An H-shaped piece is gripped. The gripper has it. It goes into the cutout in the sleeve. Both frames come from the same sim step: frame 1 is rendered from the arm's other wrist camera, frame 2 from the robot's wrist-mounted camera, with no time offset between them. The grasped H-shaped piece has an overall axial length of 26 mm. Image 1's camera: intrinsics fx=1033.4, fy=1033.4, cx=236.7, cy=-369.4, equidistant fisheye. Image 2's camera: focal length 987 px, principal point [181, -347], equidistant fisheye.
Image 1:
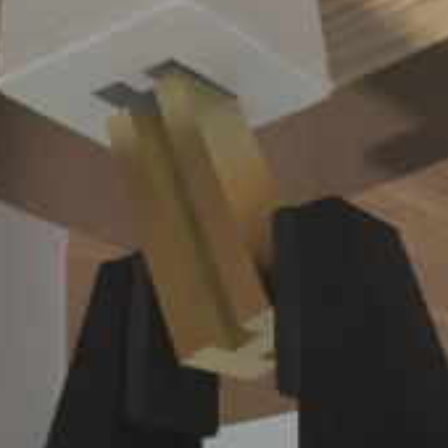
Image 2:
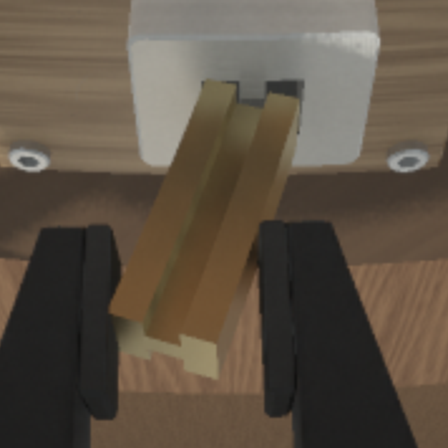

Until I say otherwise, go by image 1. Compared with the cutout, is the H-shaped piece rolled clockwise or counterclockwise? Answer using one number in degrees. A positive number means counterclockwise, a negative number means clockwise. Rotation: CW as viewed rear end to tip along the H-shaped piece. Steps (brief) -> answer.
Across its tip, its midline runs from [138, 139] to [209, 85]
Matched to the cutout, that would run from [137, 139] to [209, 85]
So it's rolled about 1° counterclockwise
Answer: 1
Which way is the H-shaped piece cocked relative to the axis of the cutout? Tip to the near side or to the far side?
far side
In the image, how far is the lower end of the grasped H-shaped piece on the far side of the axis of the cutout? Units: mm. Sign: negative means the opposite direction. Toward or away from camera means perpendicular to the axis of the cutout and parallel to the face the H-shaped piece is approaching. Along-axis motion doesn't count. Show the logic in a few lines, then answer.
Image 1: tip at [173, 113], cutout at [165, 95]
Image 2: tip at [252, 115], cutout at [252, 109]
Let g be the gap along the axis, d the offset away from image 1's camera, and s the offset to the right in image 1
s ≈ 0.7 mm
In image 1 it looks 1.7 mm out along the axis: 0.87 g + 0.49 d = 1.7
In image 2 it looks 0.6 mm out along the axis: 0.83 g - 0.43 d - 0.36 s = 0.6
Solving: g = 1.5 mm, d = 0.9 mm
Answer: 0.9
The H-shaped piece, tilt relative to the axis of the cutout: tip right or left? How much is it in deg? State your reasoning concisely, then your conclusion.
Tip at [173, 113]
20 mm back along its center line: [239, 289]
If it were straight, that would be at [183, 314]
The difference has a component of 55.7 px right
At about 12.45 px/mm, that's 55.7 / 12.45 = 4.5 mm
Its rear end leans asin(4.5 / 20) = 13° that way, so its tip points left
Answer: left, 13°
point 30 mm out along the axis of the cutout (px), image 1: [180, 408]
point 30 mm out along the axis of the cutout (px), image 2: [254, 396]
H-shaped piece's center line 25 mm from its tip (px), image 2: [166, 342]
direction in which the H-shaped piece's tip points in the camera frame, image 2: [0.32, -0.47, 0.82]
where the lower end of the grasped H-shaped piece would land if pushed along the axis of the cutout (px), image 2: [252, 103]
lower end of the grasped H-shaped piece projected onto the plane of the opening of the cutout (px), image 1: [172, 99]
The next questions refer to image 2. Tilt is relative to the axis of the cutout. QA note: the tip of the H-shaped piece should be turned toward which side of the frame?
Left
